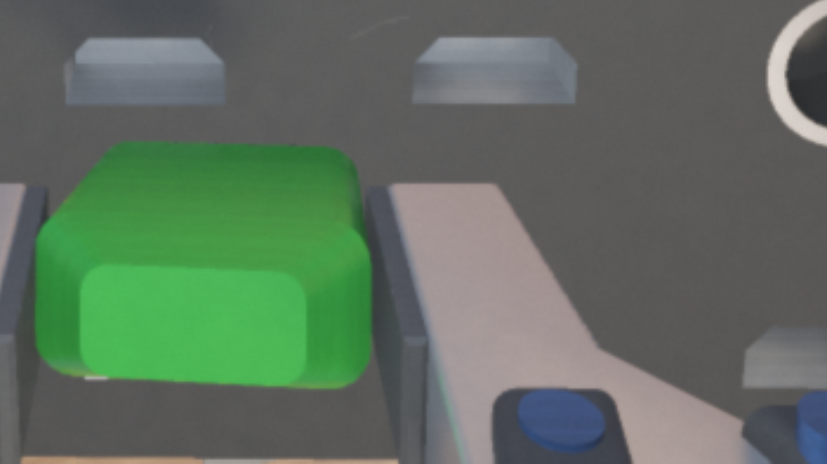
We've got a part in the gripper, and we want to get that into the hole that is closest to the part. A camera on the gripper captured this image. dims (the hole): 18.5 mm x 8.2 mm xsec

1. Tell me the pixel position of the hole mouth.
[144, 71]
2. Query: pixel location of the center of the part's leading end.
[235, 180]
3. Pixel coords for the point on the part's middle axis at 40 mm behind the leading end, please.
[200, 296]
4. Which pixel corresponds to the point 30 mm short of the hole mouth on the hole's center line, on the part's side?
[131, 205]
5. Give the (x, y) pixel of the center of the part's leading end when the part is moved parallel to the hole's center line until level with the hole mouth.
[230, 95]
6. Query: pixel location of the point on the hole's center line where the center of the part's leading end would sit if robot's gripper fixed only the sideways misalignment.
[136, 152]
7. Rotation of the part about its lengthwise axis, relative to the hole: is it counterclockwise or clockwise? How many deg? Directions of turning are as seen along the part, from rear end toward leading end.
0.0°
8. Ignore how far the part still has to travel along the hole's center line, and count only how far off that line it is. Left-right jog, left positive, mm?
10.0 mm
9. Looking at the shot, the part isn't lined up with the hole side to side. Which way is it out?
Right
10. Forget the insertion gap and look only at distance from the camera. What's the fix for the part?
Move it toward the camera.
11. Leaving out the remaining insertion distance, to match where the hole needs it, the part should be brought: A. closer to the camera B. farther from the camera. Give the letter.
A
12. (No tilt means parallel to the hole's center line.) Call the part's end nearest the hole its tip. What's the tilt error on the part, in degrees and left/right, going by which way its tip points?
5.5° right
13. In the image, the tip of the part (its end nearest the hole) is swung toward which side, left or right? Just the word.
right
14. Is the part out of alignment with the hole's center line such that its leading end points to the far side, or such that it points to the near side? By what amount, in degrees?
Far side, 16.9°
